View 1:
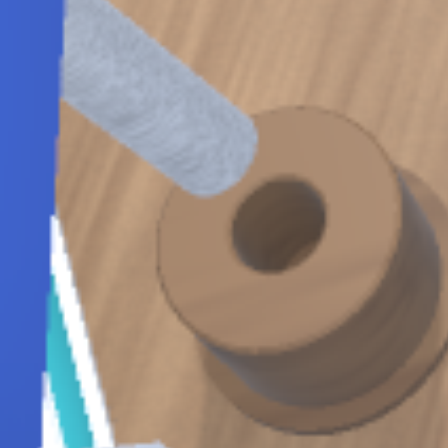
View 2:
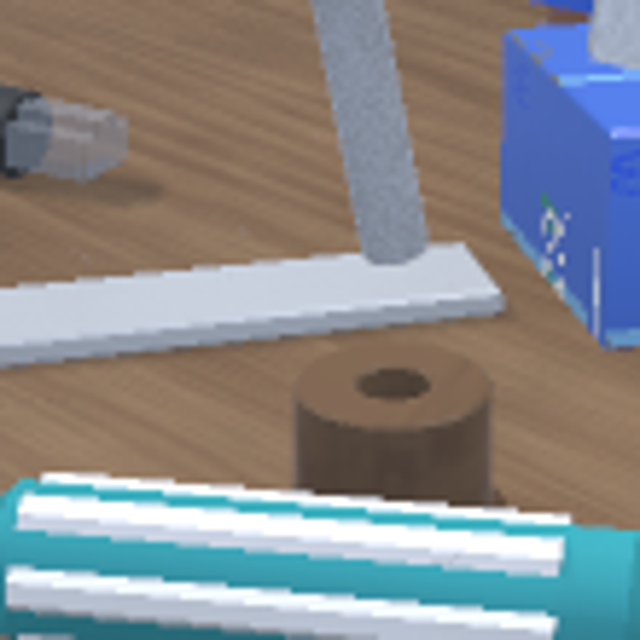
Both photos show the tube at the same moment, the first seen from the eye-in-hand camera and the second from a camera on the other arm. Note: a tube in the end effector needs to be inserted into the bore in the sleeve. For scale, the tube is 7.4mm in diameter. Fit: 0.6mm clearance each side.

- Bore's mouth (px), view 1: (277, 223)
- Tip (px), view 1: (217, 152)
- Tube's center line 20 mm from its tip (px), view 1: (73, 41)
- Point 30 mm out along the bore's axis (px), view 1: (161, 79)
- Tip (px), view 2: (395, 247)
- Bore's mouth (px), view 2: (393, 382)
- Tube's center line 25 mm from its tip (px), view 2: (356, 48)
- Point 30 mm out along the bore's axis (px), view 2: (394, 131)
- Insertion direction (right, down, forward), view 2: [-0.02, 0.93, 0.36]
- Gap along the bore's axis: 16.5 mm
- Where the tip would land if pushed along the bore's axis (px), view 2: (395, 383)
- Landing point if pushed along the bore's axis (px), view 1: (276, 226)

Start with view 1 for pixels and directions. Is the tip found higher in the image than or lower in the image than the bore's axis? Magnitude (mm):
Lower, 0.2 mm

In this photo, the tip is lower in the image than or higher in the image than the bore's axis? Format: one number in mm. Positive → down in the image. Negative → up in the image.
+0.2

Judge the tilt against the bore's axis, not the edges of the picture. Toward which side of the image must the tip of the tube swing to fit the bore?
Left

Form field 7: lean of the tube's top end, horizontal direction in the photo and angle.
Left, 13°
